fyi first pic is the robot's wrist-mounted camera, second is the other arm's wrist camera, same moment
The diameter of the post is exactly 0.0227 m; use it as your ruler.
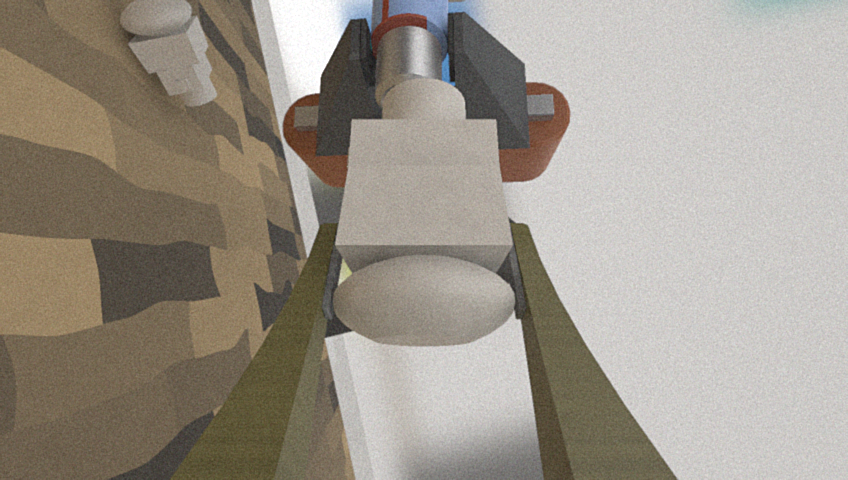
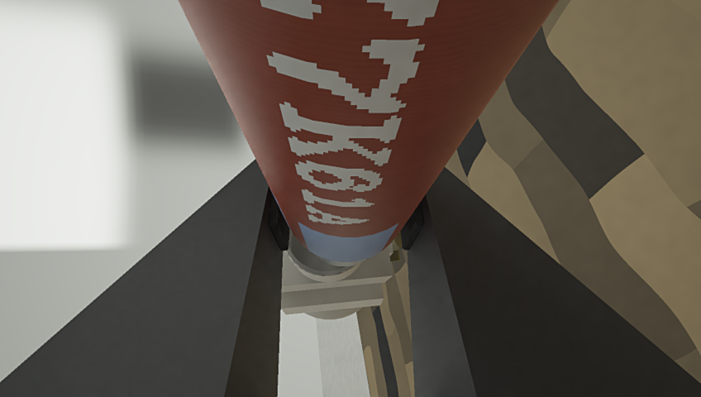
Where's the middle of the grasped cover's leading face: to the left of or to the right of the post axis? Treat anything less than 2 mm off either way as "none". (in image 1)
right
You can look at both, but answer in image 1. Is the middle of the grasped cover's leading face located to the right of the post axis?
yes
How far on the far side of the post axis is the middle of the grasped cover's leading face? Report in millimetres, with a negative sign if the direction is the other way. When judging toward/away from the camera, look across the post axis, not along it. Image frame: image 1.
-1
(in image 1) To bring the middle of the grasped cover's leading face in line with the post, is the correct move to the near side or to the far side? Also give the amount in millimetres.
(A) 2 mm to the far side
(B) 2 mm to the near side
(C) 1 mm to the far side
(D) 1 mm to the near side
C
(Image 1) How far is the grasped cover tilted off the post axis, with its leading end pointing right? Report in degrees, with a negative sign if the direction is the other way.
0
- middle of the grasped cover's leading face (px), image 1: (423, 106)
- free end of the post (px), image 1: (408, 102)
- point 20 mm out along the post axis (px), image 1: (408, 154)
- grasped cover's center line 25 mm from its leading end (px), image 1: (423, 173)
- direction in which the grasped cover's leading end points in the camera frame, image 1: [0.00, -0.94, 0.35]
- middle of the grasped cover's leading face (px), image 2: (326, 230)
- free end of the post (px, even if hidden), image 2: (343, 229)
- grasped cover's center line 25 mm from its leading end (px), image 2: (328, 248)
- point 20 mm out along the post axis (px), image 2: (342, 244)
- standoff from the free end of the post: 2 mm
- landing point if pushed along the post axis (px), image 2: (326, 228)
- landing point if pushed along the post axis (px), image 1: (423, 101)
